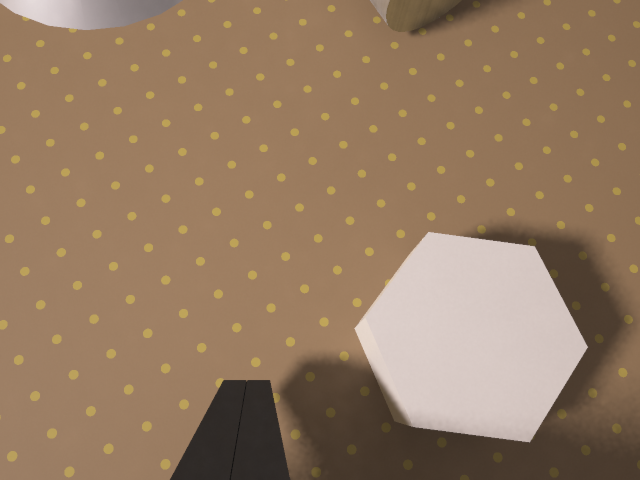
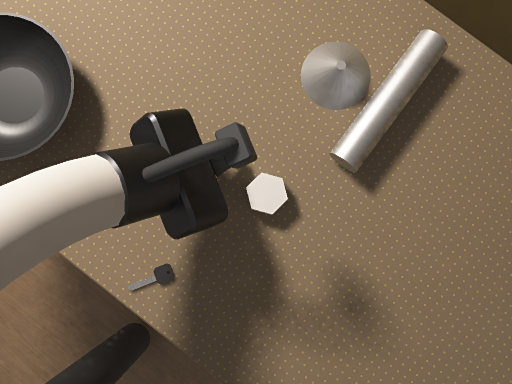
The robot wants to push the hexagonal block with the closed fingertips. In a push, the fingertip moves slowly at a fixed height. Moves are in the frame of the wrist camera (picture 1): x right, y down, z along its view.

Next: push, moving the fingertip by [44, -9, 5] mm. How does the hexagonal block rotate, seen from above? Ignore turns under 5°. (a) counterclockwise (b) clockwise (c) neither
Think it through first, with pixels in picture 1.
The push goes from [247, 391] to [440, 345].
In picture 1, it goes mostly right.
The center of mass is at [461, 337].
The push's line passes through the center of mass.
Pushing right, through the center of mass, slides it with almost no turn.
Answer: c
